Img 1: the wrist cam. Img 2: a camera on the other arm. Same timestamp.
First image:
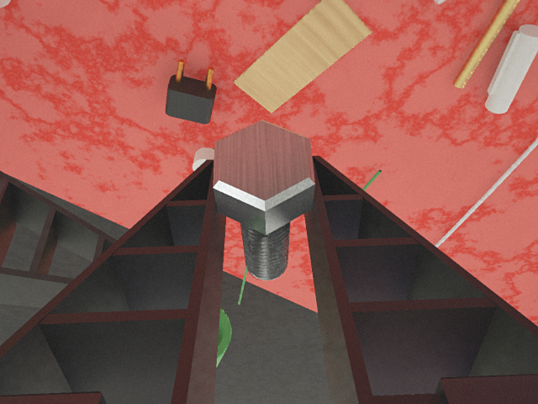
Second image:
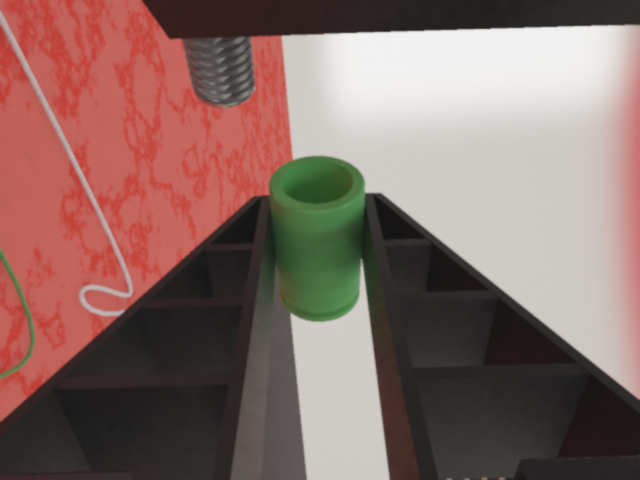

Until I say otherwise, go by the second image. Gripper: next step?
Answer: Tilt the held fastener's back end 14.2° away from the viewer, pivoting on its leading end. Shift the held fastener 15.3 mm to the right and 17.7 mm toward the viewer. Then slide it straight in.
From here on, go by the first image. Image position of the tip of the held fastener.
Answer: [266, 261]
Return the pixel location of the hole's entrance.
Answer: [199, 330]
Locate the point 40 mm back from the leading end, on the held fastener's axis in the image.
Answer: [263, 178]
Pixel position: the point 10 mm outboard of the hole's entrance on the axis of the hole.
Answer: [203, 317]
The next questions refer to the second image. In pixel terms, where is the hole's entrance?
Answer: [316, 181]
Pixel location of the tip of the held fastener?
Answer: [224, 88]
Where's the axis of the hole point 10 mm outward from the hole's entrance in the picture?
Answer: [315, 132]
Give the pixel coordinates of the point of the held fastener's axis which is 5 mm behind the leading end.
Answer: [221, 66]
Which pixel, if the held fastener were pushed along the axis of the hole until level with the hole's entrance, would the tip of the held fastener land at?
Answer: [232, 136]
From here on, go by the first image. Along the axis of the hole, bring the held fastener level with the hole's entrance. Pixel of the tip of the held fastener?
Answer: [258, 277]
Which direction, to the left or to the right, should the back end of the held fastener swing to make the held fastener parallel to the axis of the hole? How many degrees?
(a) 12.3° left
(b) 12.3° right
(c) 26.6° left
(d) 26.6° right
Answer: b
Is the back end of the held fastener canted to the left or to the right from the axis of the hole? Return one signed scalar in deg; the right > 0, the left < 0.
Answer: -12.3
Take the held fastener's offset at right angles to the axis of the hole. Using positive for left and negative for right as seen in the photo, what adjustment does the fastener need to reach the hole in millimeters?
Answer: +9.3 mm
